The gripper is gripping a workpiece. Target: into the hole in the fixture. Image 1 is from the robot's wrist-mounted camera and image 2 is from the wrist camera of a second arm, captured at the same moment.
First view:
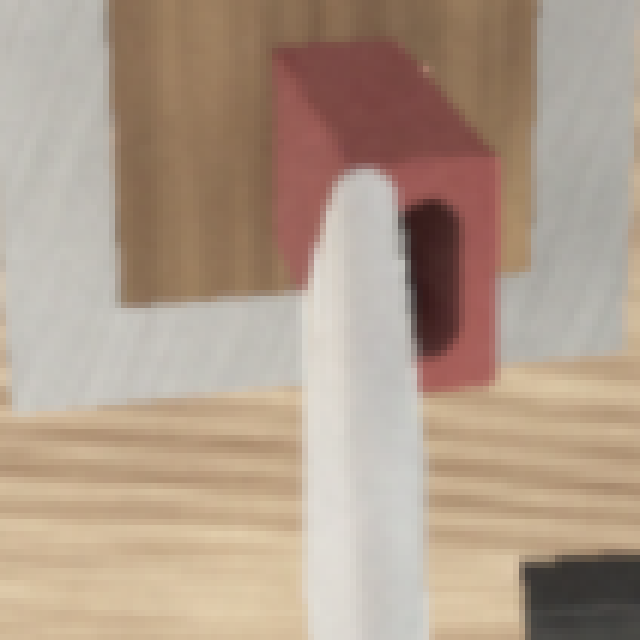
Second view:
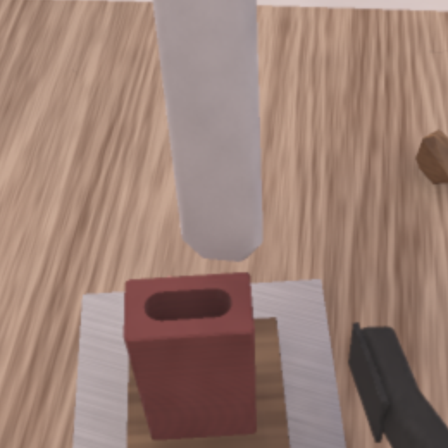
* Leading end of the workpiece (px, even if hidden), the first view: (349, 232)
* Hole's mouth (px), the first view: (427, 281)
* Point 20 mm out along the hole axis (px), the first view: (483, 367)
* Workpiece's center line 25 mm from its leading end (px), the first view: (355, 346)
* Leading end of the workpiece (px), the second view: (223, 254)
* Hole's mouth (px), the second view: (188, 304)
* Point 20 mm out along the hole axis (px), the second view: (177, 232)
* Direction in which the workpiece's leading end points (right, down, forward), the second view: [0.05, 0.68, 0.73]
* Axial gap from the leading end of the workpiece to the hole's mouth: 0.4 cm
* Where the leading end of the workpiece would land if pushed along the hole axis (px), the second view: (224, 267)
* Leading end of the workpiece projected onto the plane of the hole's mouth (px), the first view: (340, 217)

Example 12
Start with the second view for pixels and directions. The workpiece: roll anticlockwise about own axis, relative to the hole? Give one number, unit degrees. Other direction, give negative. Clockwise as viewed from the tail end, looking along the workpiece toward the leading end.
-15

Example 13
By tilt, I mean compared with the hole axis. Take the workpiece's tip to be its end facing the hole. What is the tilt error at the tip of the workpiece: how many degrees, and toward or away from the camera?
11° toward the camera

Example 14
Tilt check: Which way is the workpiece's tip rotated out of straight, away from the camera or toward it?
The tip is rotated 11° toward the camera.

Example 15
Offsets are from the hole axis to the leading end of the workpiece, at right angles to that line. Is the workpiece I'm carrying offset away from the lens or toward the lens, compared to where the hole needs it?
It's offset away from the lens.

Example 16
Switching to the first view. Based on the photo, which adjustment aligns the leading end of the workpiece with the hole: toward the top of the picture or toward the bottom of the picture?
Down

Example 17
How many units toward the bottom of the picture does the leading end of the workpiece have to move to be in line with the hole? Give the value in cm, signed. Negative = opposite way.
0.7
